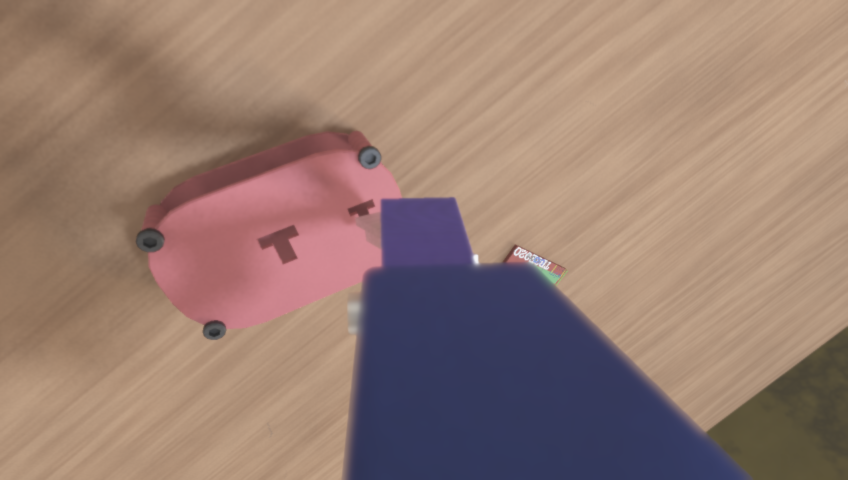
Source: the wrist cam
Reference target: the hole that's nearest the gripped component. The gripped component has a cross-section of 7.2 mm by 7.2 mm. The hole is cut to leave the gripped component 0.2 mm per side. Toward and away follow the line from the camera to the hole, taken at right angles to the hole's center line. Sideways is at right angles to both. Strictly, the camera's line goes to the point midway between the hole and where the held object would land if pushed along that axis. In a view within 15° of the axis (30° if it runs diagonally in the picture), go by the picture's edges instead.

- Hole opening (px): (364, 214)
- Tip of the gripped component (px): (369, 227)
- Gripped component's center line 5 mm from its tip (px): (377, 231)
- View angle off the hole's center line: 31 deg
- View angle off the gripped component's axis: 28 deg
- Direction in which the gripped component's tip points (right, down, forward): [-0.52, -0.24, 0.82]
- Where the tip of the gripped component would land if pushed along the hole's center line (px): (362, 214)
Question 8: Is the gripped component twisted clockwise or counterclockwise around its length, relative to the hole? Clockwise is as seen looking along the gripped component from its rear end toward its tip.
Clockwise
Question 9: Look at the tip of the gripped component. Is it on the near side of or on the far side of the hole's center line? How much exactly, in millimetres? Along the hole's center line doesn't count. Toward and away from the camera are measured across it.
Near side, 0.5 mm
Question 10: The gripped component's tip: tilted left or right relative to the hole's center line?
Left
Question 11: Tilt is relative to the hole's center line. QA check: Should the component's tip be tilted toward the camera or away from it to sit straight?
The tip should be tilted 8° toward the camera.
